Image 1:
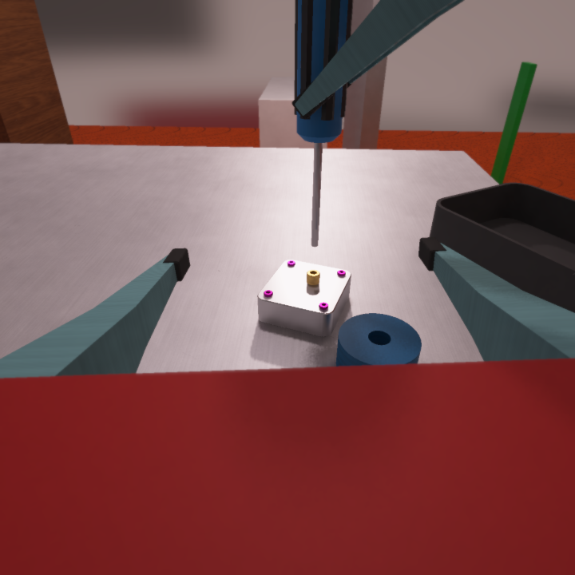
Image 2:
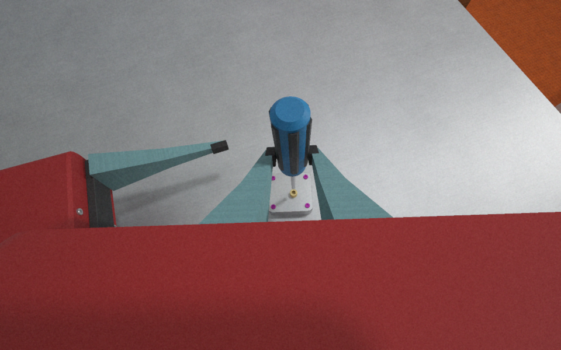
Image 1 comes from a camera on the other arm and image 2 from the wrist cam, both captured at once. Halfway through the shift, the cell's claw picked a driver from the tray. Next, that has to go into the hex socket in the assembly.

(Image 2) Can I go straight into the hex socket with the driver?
Yes. It's lined up and straight, so guide it straight in.
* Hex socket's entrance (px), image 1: [313, 272]
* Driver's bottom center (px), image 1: [314, 245]
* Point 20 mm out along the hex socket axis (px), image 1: [314, 239]
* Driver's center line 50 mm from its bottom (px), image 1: [318, 146]
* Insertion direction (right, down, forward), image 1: [-0.01, 0.83, 0.55]
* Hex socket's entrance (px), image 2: [293, 192]
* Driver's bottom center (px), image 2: [293, 187]
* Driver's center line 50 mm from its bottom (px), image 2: [292, 167]
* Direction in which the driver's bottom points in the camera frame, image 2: [0.05, 0.35, 0.93]
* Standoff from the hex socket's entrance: 16.2 mm
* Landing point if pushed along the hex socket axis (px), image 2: [293, 192]
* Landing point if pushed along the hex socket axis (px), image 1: [313, 272]
